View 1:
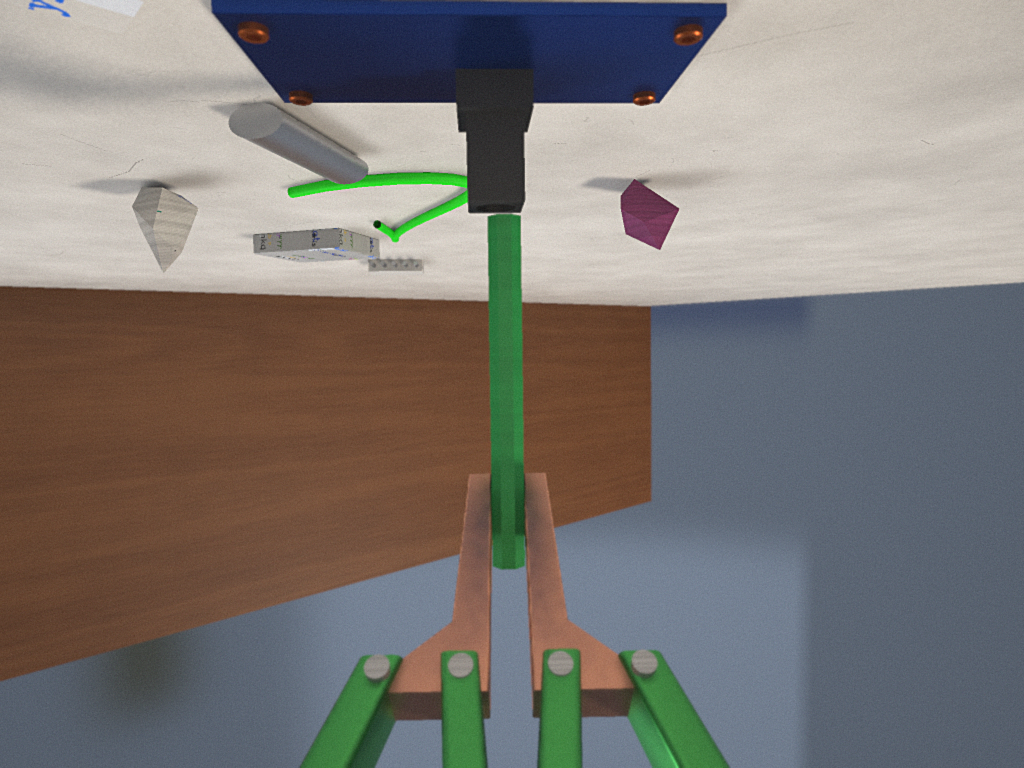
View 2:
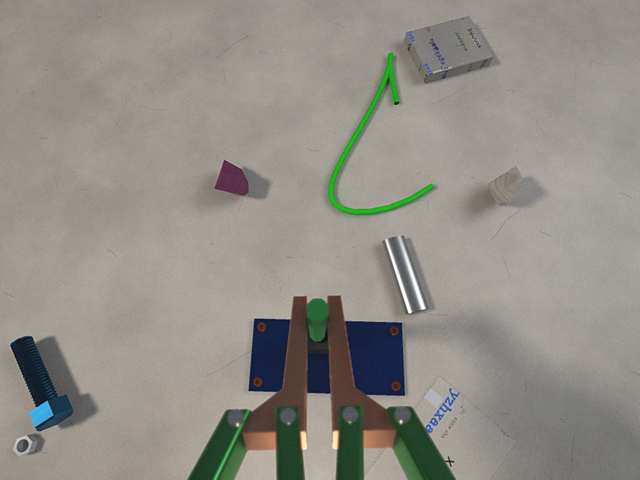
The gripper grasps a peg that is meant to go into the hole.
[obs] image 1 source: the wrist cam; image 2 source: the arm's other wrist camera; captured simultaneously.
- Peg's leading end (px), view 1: (504, 217)
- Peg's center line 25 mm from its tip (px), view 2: (317, 328)
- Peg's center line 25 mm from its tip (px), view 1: (505, 323)
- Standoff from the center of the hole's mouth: 2.1 mm
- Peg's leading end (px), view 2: (317, 334)
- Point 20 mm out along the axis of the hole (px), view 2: (321, 330)
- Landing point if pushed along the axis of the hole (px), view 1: (503, 208)
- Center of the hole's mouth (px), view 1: (495, 208)
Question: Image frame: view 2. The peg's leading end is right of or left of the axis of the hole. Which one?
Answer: Left
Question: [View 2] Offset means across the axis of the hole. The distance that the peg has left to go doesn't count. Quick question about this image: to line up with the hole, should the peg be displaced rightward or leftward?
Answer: It should be displaced rightward.
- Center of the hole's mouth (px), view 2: (320, 334)
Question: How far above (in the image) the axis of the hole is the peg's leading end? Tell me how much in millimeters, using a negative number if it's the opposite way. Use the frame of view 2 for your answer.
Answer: 0.0
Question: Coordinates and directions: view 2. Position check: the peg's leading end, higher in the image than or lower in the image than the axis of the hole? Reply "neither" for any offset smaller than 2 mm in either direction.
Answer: neither
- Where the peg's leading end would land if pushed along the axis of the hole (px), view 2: (317, 334)
